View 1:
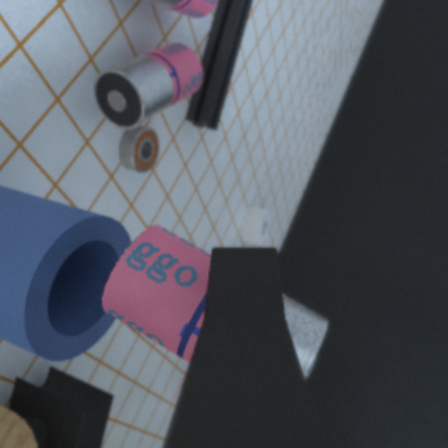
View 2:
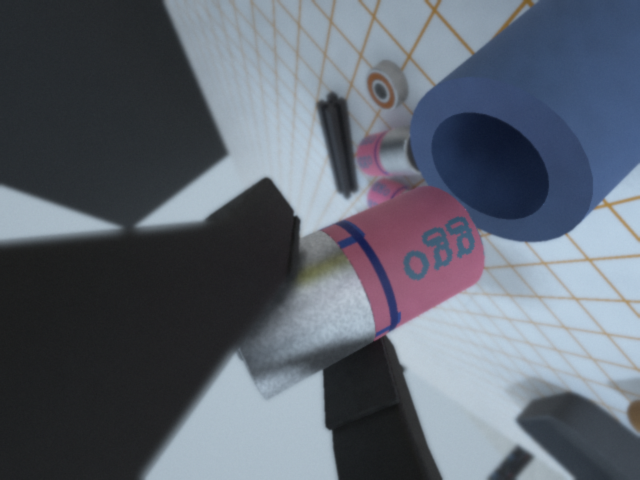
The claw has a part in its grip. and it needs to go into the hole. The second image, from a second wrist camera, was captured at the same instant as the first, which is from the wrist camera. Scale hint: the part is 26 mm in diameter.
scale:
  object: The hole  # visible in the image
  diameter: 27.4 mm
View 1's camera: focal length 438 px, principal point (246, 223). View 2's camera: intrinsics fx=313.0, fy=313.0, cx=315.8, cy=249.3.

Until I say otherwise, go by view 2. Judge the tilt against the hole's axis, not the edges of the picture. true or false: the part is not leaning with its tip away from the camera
false
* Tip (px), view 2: (438, 238)
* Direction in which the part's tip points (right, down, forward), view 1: [-0.87, -0.47, 0.16]
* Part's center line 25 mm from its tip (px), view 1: (215, 315)
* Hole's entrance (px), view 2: (482, 170)
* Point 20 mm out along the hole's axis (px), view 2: (417, 228)
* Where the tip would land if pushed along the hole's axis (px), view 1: (91, 253)
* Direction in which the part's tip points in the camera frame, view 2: [0.88, -0.39, 0.25]
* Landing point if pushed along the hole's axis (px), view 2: (479, 201)
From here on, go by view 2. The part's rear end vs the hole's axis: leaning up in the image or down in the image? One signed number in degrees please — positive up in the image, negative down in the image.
14
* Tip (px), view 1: (133, 267)
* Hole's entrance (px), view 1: (87, 288)
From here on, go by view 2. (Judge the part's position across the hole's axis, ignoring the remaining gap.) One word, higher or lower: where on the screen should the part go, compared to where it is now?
higher
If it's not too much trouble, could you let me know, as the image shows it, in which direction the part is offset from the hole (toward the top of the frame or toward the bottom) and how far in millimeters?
Toward the bottom of the frame, 4.6 mm
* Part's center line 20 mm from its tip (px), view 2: (367, 273)
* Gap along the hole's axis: 14.0 mm
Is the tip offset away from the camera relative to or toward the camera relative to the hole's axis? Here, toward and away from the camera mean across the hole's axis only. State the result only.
Away
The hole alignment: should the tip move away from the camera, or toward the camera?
Toward
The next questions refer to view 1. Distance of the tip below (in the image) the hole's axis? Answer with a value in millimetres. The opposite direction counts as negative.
-9.1
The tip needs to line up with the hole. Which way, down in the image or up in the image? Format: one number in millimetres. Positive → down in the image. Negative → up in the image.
9.1
